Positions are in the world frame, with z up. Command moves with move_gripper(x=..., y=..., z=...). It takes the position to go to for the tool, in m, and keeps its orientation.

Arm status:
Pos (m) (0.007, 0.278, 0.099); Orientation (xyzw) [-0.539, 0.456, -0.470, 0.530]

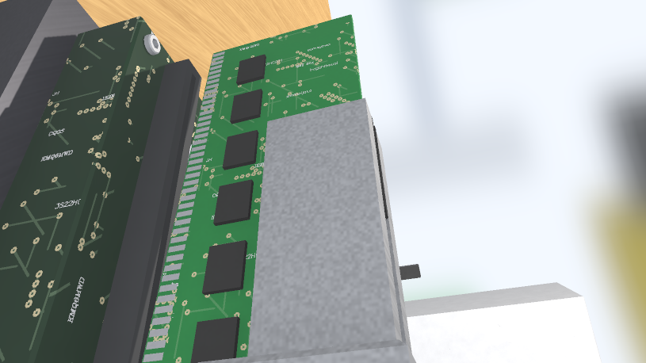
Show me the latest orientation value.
[-0.539, 0.456, -0.470, 0.530]
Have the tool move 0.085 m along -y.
move_gripper(x=0.007, y=0.193, z=0.099)
